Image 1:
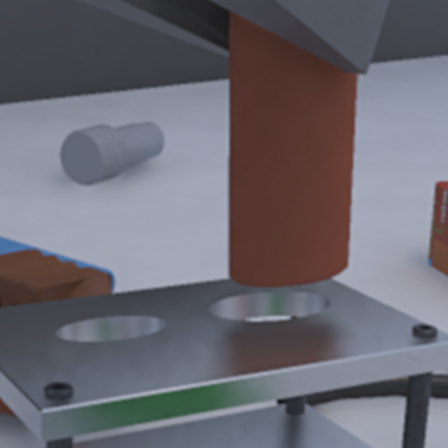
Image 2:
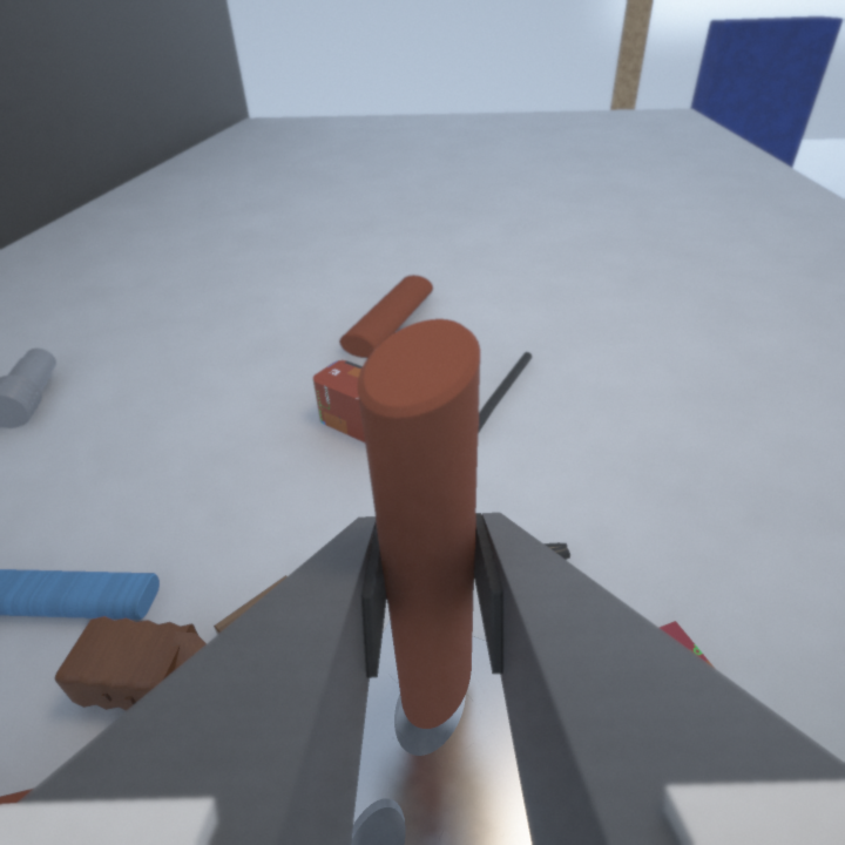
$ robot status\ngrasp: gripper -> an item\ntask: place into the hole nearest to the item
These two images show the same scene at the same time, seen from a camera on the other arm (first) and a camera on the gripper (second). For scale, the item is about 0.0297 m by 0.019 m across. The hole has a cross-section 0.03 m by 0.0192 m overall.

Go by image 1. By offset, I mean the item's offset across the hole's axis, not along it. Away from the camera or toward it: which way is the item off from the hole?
away
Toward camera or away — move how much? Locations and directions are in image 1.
2 mm toward the camera.
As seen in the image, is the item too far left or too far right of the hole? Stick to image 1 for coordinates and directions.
Too far right
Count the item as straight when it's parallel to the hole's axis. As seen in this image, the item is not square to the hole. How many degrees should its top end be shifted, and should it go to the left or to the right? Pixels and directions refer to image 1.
2 degrees, to the right
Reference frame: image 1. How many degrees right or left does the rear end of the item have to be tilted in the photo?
2° right.
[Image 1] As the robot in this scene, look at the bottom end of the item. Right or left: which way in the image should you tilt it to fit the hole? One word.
left
